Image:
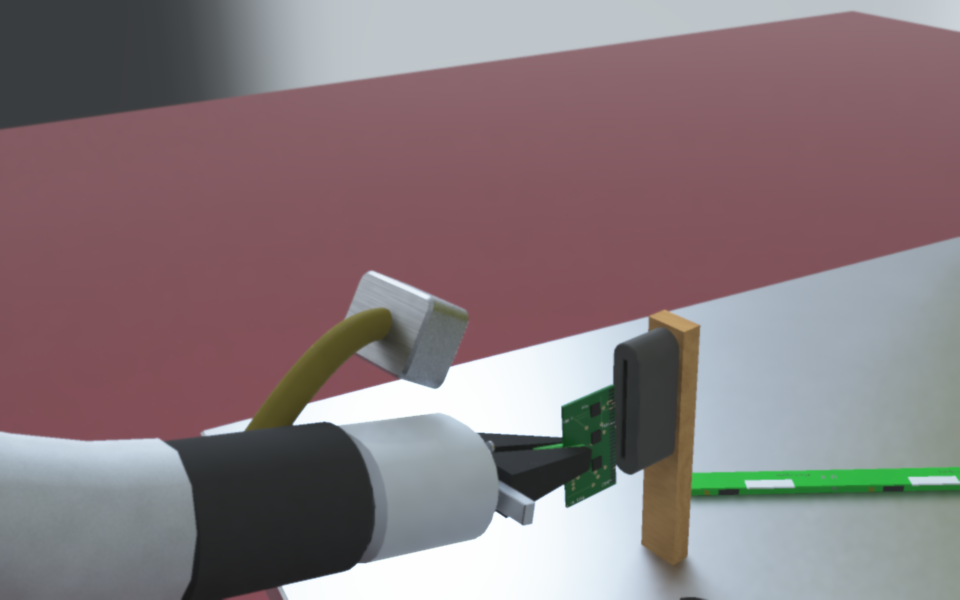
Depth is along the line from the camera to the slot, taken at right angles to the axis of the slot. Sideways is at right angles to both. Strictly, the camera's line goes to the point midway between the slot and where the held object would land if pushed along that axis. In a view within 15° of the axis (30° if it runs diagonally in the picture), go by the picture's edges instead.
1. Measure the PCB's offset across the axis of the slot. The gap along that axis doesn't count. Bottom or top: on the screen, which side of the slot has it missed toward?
bottom
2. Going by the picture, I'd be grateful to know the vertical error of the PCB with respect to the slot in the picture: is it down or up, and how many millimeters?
Down, 8.4 mm
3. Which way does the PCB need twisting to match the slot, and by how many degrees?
Clockwise, 3.7°
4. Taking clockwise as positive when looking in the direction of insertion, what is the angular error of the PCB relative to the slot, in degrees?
-3.7°
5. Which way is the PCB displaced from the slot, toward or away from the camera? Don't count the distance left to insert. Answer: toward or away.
away
